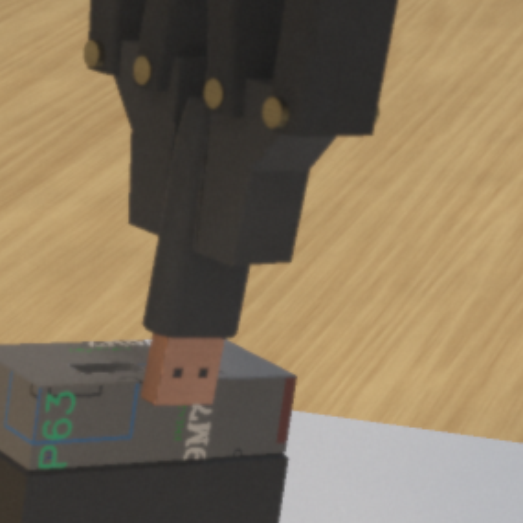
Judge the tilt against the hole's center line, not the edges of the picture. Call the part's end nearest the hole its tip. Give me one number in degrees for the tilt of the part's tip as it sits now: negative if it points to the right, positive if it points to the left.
+3°

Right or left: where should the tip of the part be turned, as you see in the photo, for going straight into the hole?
right

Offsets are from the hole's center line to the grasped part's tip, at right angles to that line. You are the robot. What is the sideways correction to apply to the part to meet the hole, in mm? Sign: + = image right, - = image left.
-12 mm

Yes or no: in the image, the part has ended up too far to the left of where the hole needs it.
No

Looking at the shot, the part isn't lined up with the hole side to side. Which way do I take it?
Left

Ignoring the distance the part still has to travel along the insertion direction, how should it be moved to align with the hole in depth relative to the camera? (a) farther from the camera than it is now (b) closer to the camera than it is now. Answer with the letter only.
a
